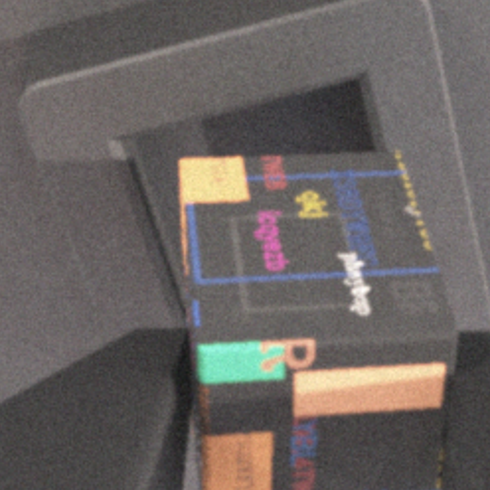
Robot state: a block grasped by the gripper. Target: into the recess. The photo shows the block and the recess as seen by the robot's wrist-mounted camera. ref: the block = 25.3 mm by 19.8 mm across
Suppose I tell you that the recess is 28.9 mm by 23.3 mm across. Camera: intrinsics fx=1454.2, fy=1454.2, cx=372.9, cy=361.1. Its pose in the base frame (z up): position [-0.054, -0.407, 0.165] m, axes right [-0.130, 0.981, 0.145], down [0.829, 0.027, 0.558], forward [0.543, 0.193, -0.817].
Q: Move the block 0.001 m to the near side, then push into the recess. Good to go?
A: No. That move goes the wrong way. Swing the block's rear end 4.9° to the near side, pivoting on its leading end. Turn it 14.5° counterclockwise, as seen from its rear end. Shift the block 0.001 m to the far side. Then push it straight in.
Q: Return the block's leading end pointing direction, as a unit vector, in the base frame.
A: [-0.08, -0.02, -1.00]
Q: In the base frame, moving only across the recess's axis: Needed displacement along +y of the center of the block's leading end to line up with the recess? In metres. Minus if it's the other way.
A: 0.000
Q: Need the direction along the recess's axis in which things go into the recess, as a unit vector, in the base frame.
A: [0.00, 0.00, -1.00]
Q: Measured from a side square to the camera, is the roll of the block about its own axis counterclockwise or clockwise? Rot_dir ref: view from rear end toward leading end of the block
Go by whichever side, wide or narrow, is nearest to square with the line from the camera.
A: clockwise
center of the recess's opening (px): (278, 242)
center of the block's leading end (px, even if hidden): (288, 268)
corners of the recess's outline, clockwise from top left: (120, 146), (359, 82), (419, 328), (205, 385)
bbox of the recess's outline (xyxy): [120, 82, 419, 385]
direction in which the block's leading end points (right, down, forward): [-0.15, -0.63, 0.77]
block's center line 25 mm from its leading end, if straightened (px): (318, 425)
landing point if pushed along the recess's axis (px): (281, 229)
